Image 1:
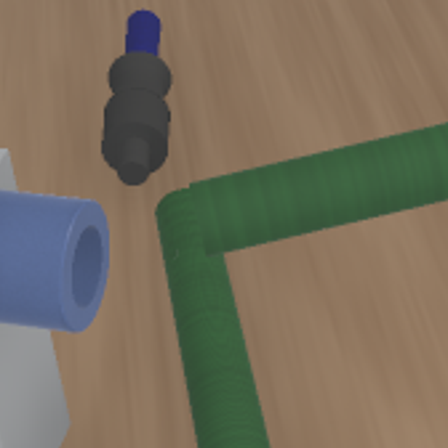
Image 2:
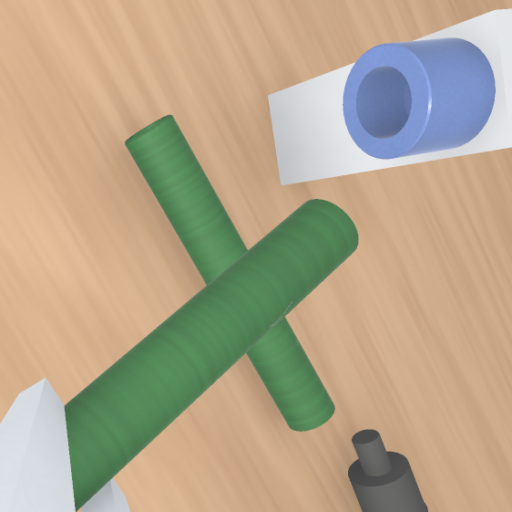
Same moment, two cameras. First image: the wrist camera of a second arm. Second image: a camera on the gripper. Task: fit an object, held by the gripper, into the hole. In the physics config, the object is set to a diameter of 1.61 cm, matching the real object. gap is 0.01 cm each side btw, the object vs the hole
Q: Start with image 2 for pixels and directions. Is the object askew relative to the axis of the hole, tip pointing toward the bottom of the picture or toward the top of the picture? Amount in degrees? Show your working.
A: Tip at [327, 228]
50 mm back along its center line: [183, 356]
If it were straight, that would be at [137, 267]
The difference has a component of 92.5 px toward the bottom of the picture
At about 4.76 px/mm, that's 92.5 / 4.76 = 19.4 mm
Its back end leans asin(19.4 / 50) = 23° that way, so its tip points toward the top of the picture
=> 23° up
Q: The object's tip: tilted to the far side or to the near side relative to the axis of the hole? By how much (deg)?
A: 7° to the far side
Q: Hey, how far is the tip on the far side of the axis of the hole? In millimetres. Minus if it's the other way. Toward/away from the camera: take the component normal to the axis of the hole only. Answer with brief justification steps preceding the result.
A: Image 2: tip at [327, 228], hole at [382, 102]
Image 1: tip at [197, 220], hole at [87, 266]
Let g be the gap along the axis, d the offset away from image 2's camera, and s the offset downward in image 2
s ≈ 26.6 mm
In image 2 it looks 13.0 mm out along the axis: 0.7 g + 0.71 d - 0.08 s = 13.0
In image 1 it looks -12.5 mm across the axis (down is positive): 0.74 d - 0.67 s = -12.5
Solving: g = 14.3 mm, d = 7.2 mm
=> 7.2
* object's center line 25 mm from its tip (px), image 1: [313, 193]
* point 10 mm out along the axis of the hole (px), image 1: [137, 272]
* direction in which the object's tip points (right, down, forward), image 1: [-0.97, 0.23, -0.02]
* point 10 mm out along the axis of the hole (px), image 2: [348, 107]
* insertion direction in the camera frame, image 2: [0.92, -0.18, 0.34]
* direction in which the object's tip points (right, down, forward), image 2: [0.74, -0.55, 0.39]
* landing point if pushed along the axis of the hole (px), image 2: [373, 219]
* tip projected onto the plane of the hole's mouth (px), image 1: [134, 213]
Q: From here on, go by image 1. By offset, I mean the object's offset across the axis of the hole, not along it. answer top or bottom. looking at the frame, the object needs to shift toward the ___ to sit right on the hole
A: bottom
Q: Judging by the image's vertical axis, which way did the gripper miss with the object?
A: Up
